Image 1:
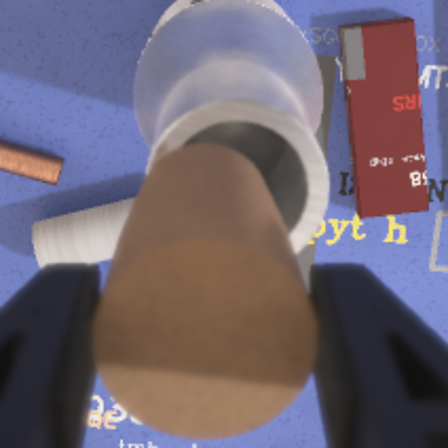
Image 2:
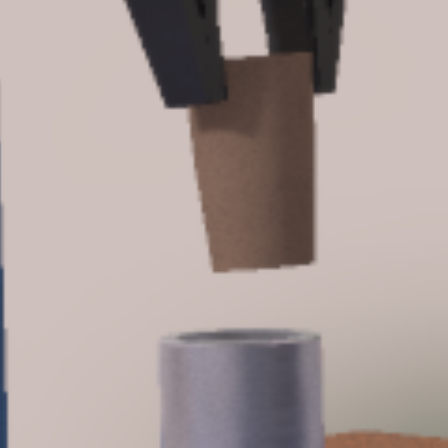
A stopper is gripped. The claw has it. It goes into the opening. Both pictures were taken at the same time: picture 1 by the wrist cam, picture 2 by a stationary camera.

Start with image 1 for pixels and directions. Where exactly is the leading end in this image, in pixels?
[203, 204]
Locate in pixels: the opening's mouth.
[236, 189]
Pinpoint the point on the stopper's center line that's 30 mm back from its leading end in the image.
[204, 306]
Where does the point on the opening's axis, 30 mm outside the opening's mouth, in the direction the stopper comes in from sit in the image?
[243, 262]
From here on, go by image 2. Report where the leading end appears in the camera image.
[264, 267]
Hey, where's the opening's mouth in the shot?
[240, 336]
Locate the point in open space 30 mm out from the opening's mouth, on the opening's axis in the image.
[235, 168]
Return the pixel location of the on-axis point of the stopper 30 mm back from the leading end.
[250, 99]
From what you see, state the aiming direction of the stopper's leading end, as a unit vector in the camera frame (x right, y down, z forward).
[0.08, 1.00, 0.02]
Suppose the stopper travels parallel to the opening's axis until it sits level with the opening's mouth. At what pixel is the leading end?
[265, 334]
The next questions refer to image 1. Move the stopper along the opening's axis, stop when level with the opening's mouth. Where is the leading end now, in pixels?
[204, 179]
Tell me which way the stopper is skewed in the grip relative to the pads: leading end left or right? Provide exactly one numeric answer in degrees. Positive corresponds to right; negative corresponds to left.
0
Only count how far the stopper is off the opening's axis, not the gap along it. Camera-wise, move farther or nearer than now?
Farther
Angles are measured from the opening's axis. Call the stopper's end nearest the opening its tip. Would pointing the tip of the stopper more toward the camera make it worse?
Yes
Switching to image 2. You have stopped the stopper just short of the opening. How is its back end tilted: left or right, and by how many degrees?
Left, 3°
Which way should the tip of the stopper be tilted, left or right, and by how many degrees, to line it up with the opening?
Left, 3 degrees
